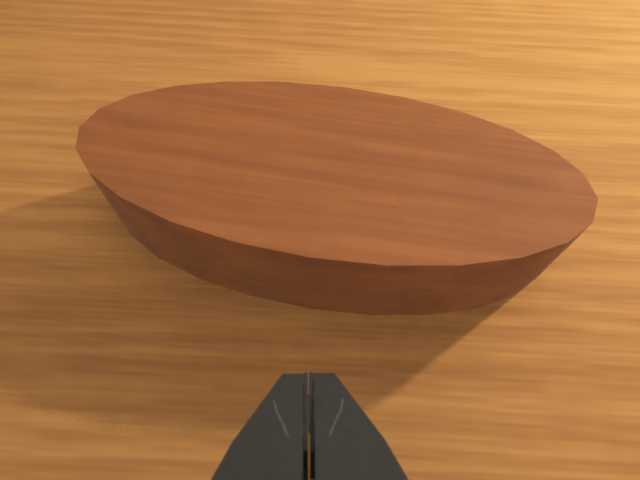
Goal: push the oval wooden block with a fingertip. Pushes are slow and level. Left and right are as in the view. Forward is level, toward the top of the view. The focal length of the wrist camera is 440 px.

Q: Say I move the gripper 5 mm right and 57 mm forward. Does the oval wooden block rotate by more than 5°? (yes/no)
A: no

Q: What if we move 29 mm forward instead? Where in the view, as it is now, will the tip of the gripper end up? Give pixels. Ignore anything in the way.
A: (310, 285)
